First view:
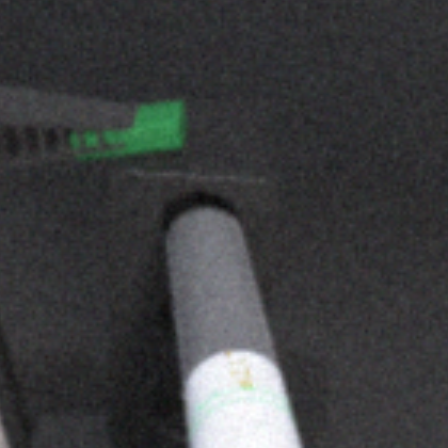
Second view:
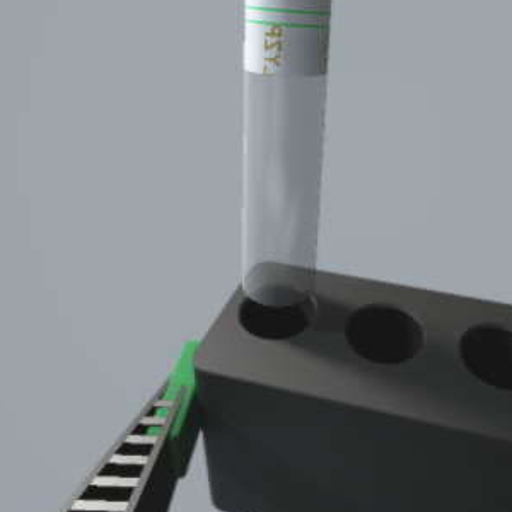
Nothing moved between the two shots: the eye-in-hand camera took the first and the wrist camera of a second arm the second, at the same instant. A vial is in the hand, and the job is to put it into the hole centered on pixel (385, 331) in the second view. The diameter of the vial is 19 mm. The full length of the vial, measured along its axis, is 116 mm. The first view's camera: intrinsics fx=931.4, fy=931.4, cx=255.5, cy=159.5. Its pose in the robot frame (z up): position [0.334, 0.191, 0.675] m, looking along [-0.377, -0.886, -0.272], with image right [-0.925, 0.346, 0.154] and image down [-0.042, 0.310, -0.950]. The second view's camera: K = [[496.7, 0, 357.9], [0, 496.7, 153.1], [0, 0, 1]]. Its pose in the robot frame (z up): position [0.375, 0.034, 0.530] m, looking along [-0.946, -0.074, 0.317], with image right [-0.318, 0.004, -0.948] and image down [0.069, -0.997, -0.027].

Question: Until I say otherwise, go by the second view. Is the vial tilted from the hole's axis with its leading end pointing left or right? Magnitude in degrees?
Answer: left, 2 deg
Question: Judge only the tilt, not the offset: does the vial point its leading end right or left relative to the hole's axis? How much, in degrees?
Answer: left, 2 deg
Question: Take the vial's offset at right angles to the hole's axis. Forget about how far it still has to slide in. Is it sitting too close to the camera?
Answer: No
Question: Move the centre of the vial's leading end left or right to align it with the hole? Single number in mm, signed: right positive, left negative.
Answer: 28.4
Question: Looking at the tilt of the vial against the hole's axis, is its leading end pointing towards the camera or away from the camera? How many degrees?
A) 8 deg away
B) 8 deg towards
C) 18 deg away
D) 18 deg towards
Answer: B
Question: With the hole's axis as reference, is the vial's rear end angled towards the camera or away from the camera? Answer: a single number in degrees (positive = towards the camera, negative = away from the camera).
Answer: -8
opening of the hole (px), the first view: x=194, y=324
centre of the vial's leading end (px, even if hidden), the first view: x=204, y=240
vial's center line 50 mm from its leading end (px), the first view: x=228, y=366
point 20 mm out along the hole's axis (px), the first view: x=190, y=371
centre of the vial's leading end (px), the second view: x=279, y=287
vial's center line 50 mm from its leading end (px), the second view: x=285, y=104
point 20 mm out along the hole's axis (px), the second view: x=390, y=269
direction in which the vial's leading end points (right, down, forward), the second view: [-0.08, 0.95, 0.29]
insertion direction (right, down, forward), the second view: [-0.04, 0.91, 0.42]
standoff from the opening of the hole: 6.5 mm
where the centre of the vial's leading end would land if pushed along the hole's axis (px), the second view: x=279, y=306
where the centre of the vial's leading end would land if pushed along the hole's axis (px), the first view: x=205, y=227
